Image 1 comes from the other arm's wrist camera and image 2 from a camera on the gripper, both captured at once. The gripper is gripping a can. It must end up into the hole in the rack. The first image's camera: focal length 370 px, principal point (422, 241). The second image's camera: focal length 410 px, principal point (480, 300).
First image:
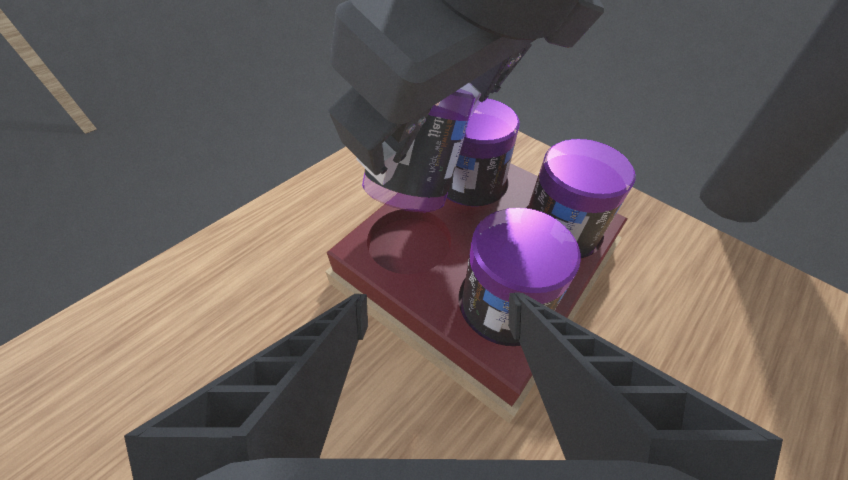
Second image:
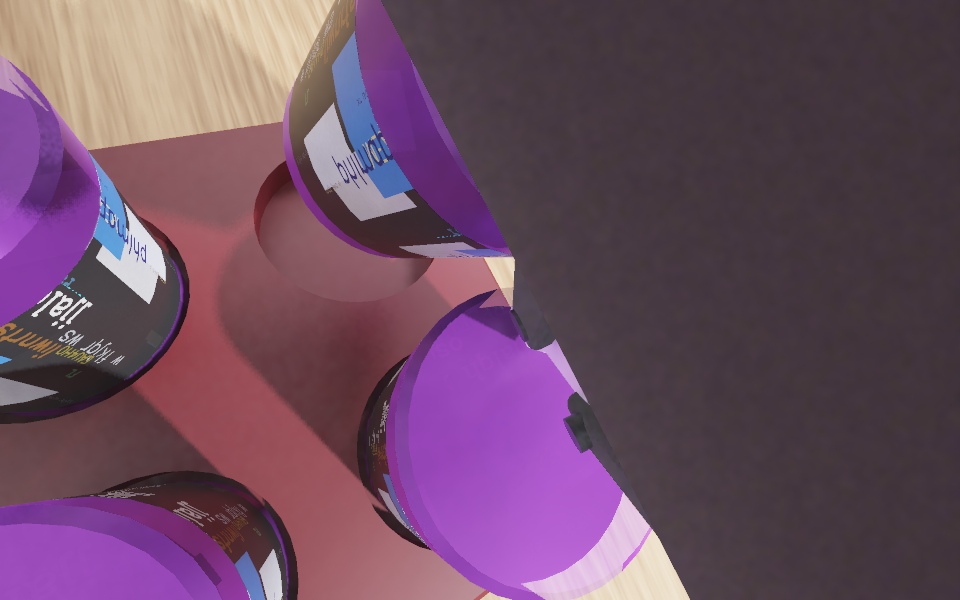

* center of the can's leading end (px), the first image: (403, 195)
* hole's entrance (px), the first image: (409, 239)
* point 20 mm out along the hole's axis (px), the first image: (408, 221)
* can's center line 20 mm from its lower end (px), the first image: (409, 168)
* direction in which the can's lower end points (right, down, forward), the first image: [-0.24, 0.87, 0.44]
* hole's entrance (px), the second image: (353, 218)
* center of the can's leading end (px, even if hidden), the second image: (393, 155)
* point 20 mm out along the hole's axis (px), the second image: (357, 186)
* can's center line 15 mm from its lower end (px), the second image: (416, 143)
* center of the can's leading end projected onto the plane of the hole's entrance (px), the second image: (379, 223)
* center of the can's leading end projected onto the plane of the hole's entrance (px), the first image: (405, 230)
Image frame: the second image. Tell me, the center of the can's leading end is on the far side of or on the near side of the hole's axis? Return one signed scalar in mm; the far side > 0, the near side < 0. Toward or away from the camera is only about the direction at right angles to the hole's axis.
0.0
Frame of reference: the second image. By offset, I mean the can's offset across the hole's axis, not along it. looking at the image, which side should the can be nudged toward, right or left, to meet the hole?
left
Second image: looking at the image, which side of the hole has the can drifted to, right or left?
right
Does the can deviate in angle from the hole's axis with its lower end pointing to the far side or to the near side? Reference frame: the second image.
far side
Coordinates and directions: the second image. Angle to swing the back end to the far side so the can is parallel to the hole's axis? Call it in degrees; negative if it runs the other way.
+23
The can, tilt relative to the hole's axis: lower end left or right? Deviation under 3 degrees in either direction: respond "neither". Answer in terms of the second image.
left
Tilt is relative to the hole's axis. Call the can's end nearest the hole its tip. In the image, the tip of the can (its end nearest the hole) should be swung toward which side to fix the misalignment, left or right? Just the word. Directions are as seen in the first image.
right
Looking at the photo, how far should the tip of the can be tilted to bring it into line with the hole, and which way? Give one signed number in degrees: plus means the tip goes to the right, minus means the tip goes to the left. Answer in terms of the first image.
15°
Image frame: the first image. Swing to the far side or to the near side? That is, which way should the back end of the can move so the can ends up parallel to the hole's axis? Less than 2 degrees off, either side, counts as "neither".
near side
